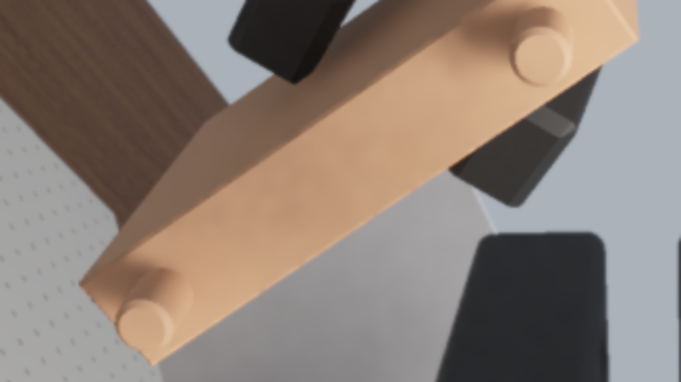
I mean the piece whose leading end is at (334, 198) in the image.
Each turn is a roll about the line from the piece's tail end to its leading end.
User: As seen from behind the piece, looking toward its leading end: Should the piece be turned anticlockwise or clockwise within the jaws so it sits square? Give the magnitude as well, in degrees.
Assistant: 24° clockwise
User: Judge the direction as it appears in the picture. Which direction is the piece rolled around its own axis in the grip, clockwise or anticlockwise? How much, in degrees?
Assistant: 24° clockwise
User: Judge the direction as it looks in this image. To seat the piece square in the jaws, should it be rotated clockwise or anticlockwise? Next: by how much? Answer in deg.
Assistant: 24° anticlockwise
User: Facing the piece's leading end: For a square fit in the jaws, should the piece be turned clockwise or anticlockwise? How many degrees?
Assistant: 24° anticlockwise
